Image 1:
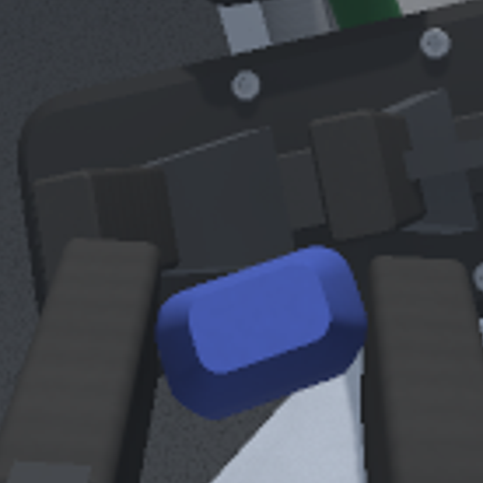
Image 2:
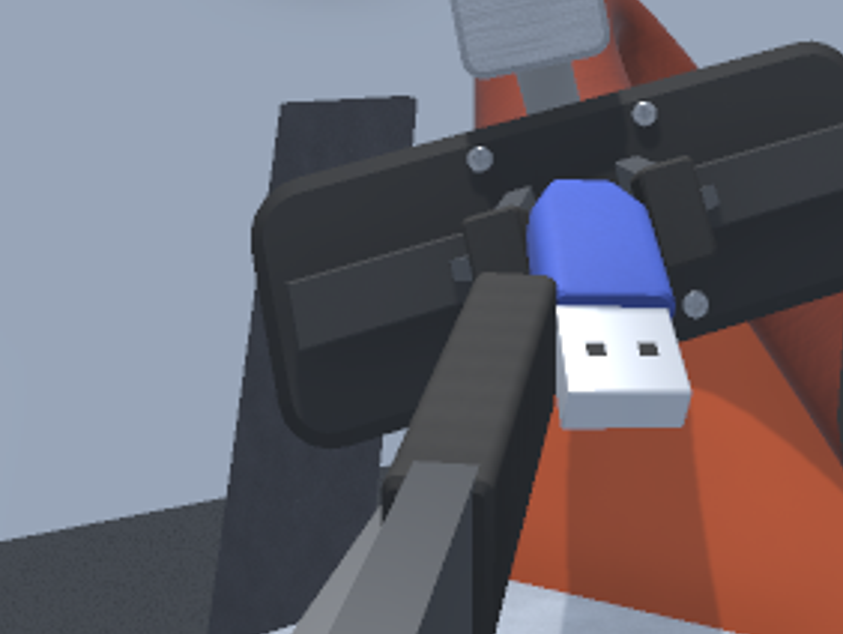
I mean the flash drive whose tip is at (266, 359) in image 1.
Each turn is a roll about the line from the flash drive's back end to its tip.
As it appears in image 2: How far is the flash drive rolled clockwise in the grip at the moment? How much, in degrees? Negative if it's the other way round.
21
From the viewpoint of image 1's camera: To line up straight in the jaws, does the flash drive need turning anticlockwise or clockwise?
Clockwise
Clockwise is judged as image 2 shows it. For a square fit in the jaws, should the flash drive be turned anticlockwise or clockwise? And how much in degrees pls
21 degrees anticlockwise
